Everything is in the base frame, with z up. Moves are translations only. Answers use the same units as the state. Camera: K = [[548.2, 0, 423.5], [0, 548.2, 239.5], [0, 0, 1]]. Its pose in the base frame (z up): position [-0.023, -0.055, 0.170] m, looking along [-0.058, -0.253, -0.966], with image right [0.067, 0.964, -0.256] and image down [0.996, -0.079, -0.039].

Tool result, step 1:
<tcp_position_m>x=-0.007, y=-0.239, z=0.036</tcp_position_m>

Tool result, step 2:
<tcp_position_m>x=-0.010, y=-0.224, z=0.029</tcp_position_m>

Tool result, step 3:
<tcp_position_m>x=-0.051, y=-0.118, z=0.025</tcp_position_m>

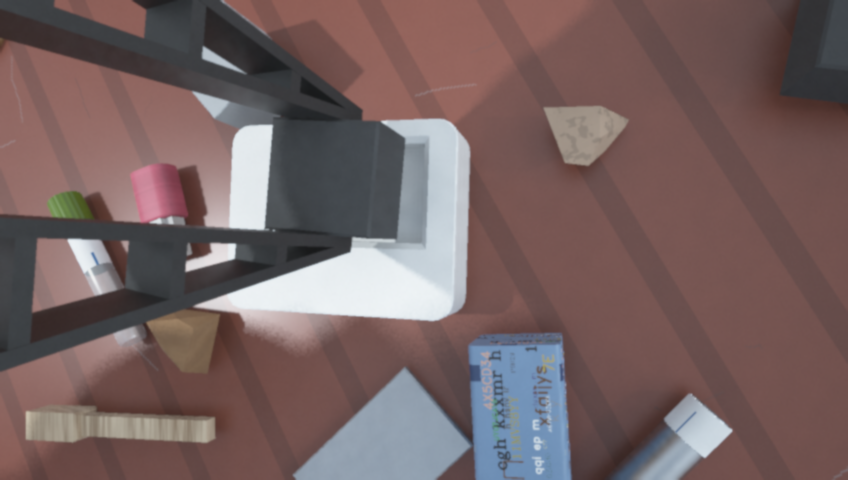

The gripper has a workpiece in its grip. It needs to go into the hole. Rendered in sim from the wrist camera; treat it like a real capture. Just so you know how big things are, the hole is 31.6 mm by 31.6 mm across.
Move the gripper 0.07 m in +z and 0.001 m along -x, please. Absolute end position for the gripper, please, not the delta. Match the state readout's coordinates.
x=-0.052, y=-0.118, z=0.095

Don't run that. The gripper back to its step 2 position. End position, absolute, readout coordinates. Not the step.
x=-0.010, y=-0.224, z=0.029

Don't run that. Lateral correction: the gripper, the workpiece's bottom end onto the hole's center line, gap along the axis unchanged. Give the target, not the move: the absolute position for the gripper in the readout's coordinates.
x=-0.049, y=-0.113, z=0.025
